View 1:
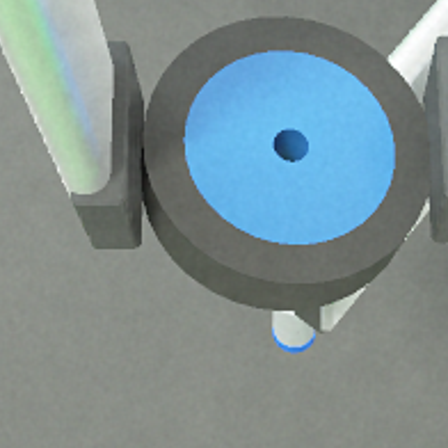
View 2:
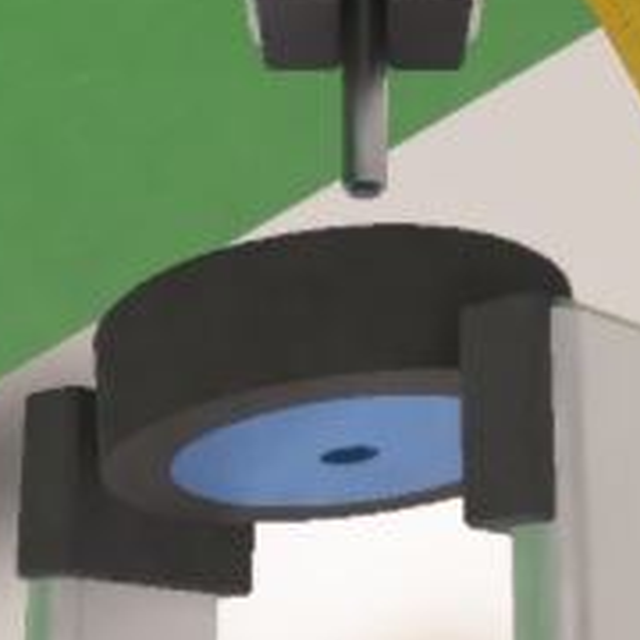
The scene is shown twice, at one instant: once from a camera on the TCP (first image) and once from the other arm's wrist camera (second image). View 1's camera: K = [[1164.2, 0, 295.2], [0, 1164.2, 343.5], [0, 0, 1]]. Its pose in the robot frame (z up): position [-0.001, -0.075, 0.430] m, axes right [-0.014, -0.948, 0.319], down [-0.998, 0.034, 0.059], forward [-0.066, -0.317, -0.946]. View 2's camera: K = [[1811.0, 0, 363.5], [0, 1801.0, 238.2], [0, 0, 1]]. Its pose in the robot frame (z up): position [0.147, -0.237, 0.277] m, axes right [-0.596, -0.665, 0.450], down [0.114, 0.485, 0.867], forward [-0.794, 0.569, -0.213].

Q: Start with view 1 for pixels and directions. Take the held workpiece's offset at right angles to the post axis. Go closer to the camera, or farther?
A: Closer.
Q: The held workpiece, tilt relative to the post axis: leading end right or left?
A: left
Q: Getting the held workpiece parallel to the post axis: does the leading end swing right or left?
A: right
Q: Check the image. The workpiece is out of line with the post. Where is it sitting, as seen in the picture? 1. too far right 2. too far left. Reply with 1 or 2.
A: 2
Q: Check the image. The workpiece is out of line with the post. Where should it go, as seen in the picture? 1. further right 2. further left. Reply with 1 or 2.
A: 1
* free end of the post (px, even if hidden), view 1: [294, 218]
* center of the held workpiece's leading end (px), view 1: [278, 182]
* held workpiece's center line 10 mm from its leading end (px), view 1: [287, 155]
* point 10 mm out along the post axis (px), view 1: [294, 195]
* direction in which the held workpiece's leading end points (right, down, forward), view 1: [-0.16, 0.29, 0.94]
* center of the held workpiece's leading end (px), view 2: [333, 319]
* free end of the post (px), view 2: [364, 195]
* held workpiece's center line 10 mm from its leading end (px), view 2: [345, 419]
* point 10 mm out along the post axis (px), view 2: [364, 294]
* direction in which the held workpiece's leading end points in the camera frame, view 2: [-0.12, -0.91, 0.40]
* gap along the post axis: 12.3 mm
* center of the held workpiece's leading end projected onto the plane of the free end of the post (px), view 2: [334, 197]
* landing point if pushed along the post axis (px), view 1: [279, 211]
